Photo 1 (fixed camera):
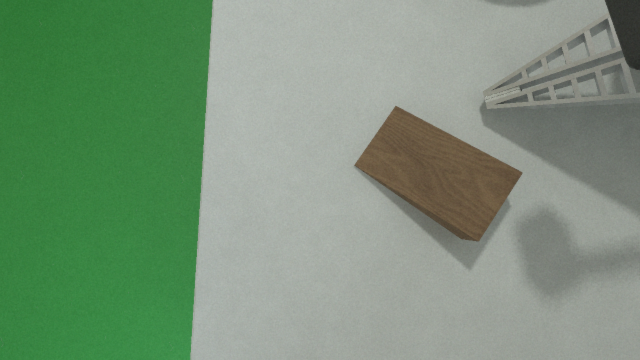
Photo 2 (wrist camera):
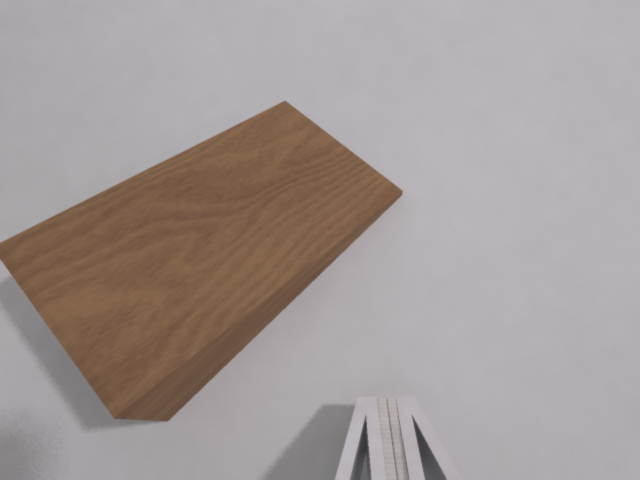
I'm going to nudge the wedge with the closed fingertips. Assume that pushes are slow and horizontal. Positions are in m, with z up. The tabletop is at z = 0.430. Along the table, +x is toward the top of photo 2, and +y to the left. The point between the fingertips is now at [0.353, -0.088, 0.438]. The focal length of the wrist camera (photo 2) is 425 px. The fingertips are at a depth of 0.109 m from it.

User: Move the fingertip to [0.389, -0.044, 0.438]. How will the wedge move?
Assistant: It slides along with almost no turn.

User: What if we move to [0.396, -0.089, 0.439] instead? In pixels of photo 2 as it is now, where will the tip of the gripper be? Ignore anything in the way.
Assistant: [379, 259]

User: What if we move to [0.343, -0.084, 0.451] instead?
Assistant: [378, 463]
